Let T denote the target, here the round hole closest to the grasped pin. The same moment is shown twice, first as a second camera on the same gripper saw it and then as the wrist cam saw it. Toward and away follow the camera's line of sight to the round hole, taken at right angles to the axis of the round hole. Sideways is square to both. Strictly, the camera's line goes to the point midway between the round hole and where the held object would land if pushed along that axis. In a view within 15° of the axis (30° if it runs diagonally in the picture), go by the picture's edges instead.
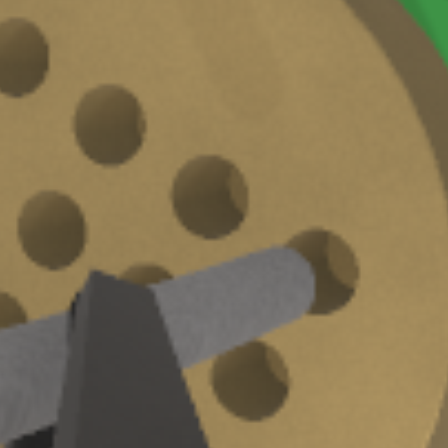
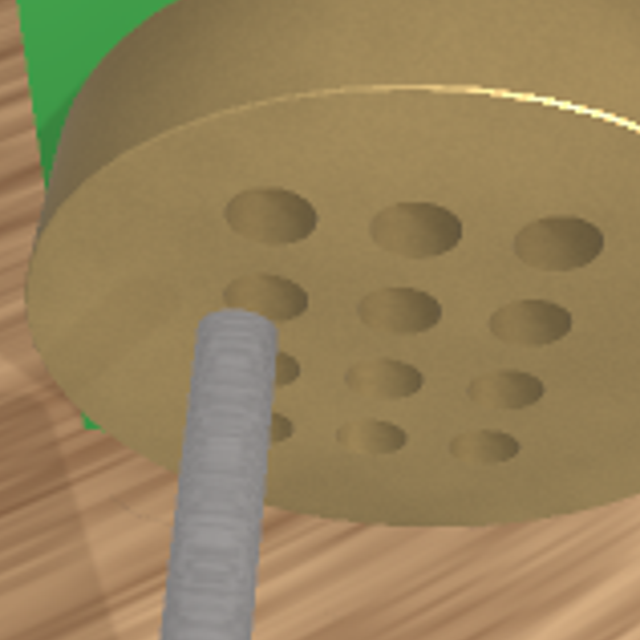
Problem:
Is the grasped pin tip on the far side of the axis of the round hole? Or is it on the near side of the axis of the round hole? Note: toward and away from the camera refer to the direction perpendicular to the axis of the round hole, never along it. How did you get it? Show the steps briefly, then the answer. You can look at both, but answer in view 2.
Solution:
View 2: tip at (237, 331), round hole at (270, 216)
View 1: tip at (279, 284), round hole at (316, 272)
Let g be the gap along the axis, d the offset away from view 2's camera, and s the offset to the right in view 2
s ≈ -2.1 mm
In view 2 it looks 12.1 mm out along the axis: 0.79 g + 0.61 d + 0.01 s = 12.1
In view 1 it looks -0.3 mm across the axis (down is positive): -0.85 d + 0.52 s = -0.3
Solving: g = 16.1 mm, d = -0.9 mm
=> near side
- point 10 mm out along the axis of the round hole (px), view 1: (284, 285)
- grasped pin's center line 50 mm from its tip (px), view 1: (7, 383)
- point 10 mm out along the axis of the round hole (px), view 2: (262, 290)
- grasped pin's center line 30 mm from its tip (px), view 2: (208, 606)
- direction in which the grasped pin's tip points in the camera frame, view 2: [0.10, -0.81, 0.58]
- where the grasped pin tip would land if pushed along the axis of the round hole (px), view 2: (253, 209)
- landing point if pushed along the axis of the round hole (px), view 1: (332, 262)
